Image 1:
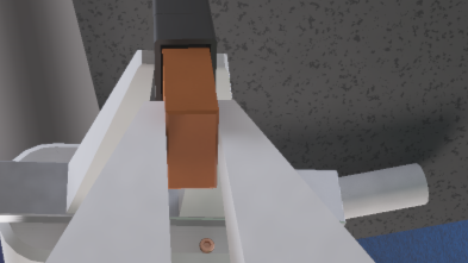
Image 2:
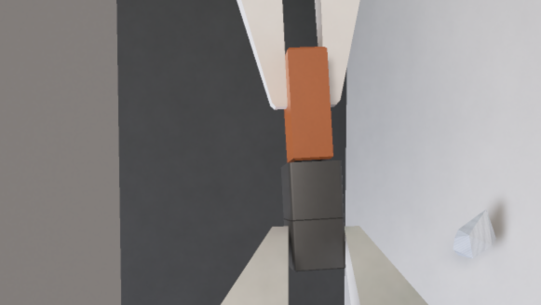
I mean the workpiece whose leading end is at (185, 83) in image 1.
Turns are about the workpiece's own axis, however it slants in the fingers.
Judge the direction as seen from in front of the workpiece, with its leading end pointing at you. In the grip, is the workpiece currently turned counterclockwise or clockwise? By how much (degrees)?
0 degrees
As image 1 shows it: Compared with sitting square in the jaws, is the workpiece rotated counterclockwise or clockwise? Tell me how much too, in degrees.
0 degrees
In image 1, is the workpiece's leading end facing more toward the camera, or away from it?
away
